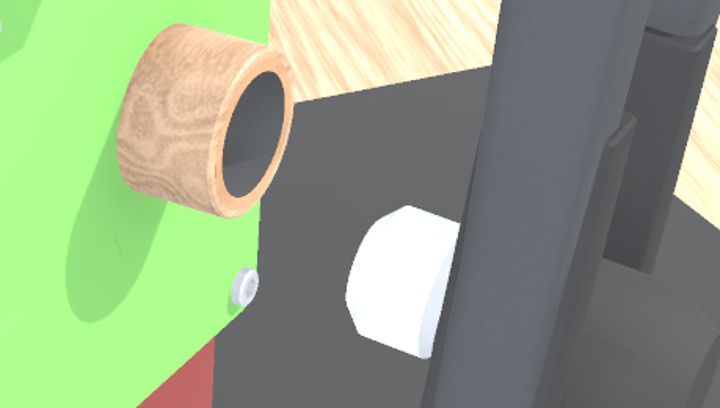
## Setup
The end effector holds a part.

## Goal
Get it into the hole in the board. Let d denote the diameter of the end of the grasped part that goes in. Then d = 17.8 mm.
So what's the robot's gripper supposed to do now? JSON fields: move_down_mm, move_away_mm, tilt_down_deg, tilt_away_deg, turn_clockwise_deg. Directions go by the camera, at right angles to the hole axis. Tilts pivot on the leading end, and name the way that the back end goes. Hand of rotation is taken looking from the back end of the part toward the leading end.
{"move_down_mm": -12.3, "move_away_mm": 21.2, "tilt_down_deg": -3, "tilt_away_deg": -5, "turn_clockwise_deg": 0}
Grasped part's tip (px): [367, 263]
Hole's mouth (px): [253, 134]
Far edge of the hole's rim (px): [278, 142]
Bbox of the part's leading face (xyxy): [346, 218, 387, 308]
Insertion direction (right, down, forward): [-0.85, -0.28, 0.44]
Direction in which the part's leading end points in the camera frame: [-0.87, -0.34, 0.35]
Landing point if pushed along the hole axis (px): [166, 201]
